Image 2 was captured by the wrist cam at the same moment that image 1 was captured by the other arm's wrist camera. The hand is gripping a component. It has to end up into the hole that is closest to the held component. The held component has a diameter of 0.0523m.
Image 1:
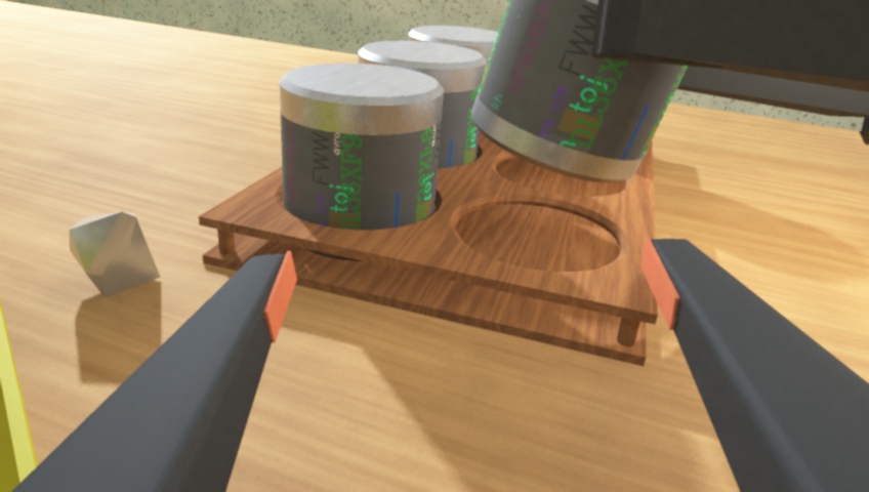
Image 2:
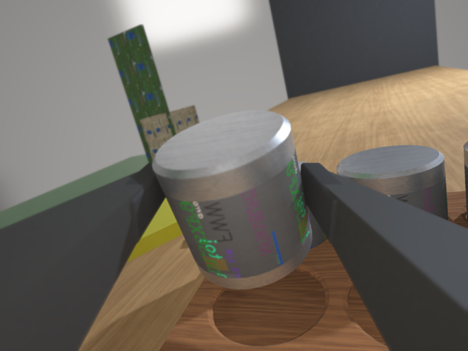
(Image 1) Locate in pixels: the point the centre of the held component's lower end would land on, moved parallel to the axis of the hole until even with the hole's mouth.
(537, 228)

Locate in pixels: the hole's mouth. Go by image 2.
(266, 296)

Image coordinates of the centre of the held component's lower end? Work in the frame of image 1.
(550, 145)

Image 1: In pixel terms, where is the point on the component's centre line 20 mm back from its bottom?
(576, 82)

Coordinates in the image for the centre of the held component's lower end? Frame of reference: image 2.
(253, 244)

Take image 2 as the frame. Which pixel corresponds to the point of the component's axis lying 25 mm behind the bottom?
(238, 198)

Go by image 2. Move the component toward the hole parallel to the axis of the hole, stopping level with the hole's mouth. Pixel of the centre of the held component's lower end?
(266, 296)

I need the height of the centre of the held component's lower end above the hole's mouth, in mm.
27.9

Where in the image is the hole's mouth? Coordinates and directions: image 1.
(538, 228)

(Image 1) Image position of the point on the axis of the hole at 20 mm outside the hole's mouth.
(547, 170)

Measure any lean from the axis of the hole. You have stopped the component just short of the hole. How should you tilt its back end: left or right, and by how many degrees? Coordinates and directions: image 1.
Left, 13°

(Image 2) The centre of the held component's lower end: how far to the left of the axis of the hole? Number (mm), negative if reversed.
-0.1
